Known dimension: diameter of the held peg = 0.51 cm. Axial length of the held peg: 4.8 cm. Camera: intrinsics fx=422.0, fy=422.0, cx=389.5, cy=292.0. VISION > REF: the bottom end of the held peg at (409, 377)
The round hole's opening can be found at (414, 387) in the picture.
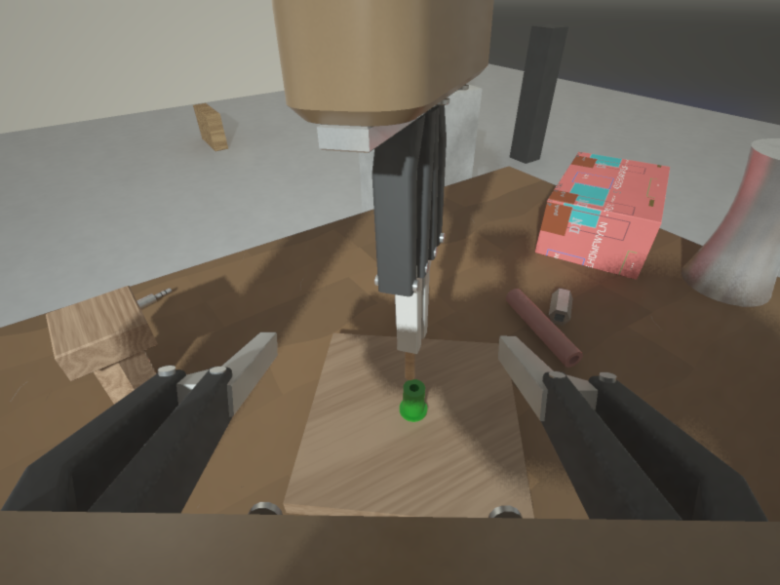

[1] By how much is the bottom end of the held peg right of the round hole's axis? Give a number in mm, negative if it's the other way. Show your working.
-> Tip at (409, 377), round hole at (414, 387)
Gap along the axis ≈ 11.6 mm
Pushed straight in, it lands at (409, 391)
Its miss has a component of 4.6 px left
Scale that way ≈ 1.83 px/mm
Offset = 4.6 / 1.83 = 2.5 mm
=> -2.5

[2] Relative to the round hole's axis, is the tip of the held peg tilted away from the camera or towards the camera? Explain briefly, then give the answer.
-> If it were straight, the held peg would be seen about 41° from end-on
It's seen about 46° from end-on
Its top leans 46 - 41 = 5° away from the camera, so its tip points towards the camera
=> Towards

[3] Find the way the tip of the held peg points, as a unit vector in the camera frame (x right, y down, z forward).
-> [0.02, 0.84, 0.54]
